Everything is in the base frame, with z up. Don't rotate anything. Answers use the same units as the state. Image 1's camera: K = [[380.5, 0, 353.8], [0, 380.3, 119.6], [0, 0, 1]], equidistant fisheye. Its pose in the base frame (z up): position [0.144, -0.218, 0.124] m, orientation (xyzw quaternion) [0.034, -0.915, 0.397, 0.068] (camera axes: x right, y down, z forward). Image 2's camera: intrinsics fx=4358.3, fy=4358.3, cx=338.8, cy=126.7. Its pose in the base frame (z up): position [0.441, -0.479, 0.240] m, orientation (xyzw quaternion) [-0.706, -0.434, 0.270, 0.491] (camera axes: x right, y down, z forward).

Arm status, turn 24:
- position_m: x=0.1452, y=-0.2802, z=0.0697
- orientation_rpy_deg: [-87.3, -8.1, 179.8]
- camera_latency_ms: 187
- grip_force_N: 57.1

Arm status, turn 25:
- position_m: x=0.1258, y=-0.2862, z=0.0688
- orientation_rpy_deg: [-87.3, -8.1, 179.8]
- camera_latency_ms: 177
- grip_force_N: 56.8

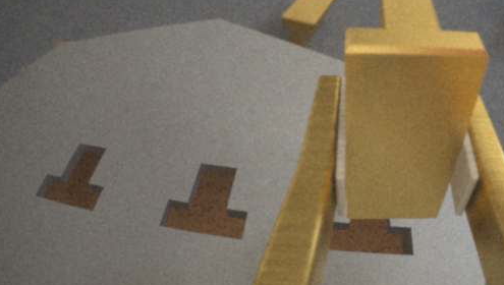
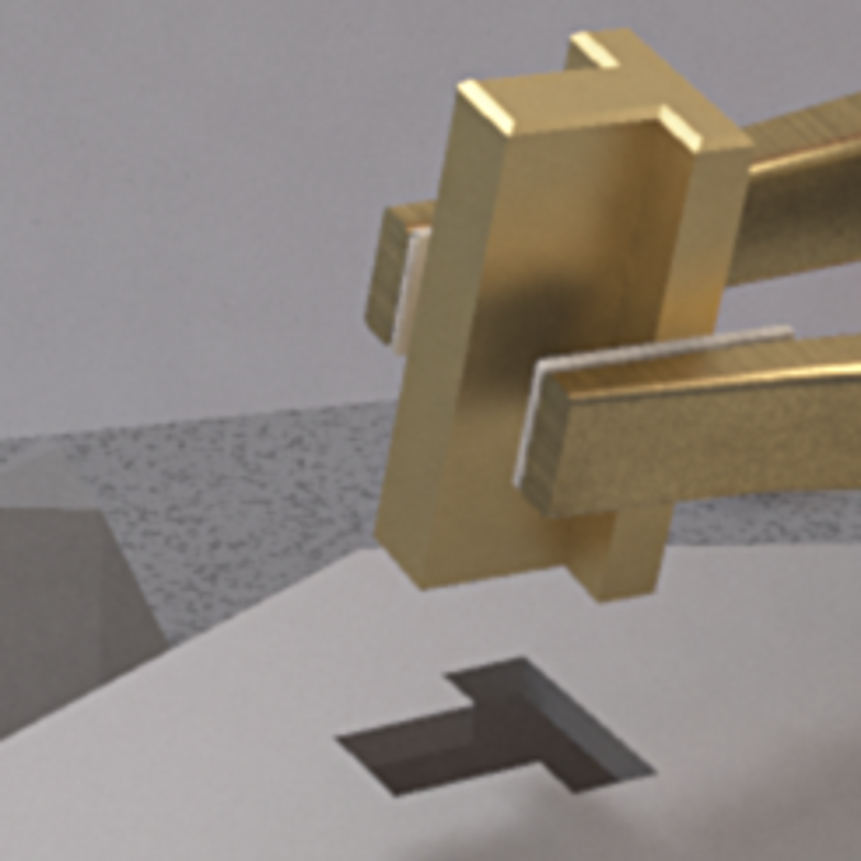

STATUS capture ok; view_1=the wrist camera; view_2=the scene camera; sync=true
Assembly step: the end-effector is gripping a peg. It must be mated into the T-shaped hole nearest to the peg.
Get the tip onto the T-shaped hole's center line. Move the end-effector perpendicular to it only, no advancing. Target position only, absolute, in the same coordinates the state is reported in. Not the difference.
x=0.1276, y=-0.2879, z=0.0688
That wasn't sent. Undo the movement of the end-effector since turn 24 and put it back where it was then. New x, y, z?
x=0.1452, y=-0.2802, z=0.0697
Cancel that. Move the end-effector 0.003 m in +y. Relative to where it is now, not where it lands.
x=0.0000, y=0.0030, z=0.0000
